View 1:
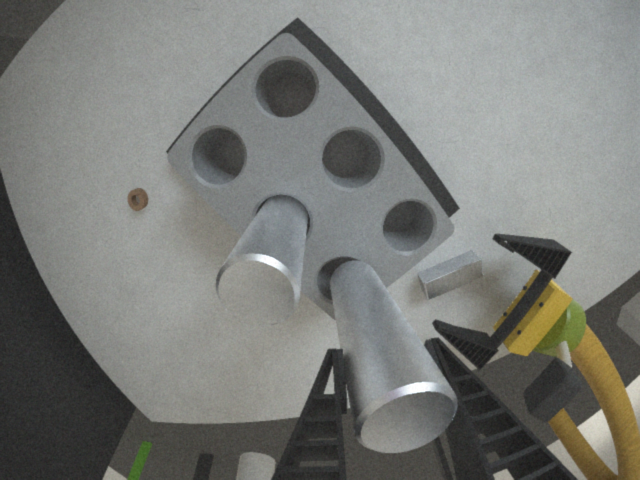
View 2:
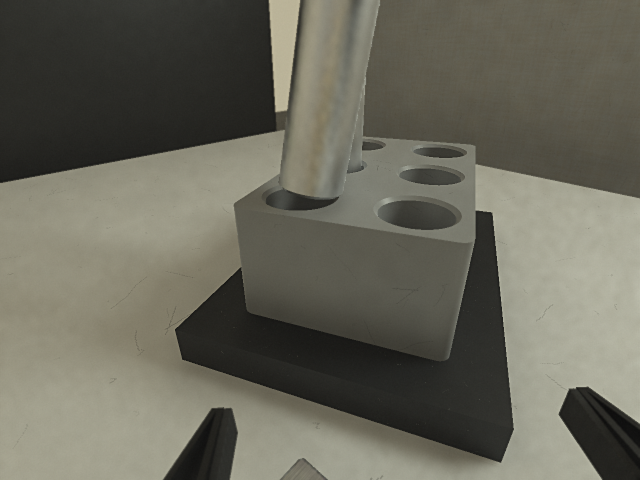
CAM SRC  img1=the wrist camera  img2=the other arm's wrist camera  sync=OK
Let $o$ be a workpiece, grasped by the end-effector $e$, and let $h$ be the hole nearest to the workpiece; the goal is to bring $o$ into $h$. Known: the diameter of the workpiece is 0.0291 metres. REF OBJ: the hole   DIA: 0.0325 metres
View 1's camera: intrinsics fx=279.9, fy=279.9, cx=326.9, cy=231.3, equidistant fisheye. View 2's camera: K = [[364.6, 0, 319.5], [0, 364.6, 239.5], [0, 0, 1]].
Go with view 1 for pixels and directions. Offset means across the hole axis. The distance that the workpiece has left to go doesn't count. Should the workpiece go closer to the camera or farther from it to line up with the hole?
Farther
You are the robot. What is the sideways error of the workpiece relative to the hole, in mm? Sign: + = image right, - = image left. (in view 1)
+7 mm
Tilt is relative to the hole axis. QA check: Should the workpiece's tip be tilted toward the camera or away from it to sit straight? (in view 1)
The tip should be tilted 10° toward the camera.
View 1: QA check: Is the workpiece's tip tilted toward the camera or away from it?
The tip is tilted 10° away from the camera.
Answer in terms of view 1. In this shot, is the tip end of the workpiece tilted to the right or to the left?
It's tilted to the left.
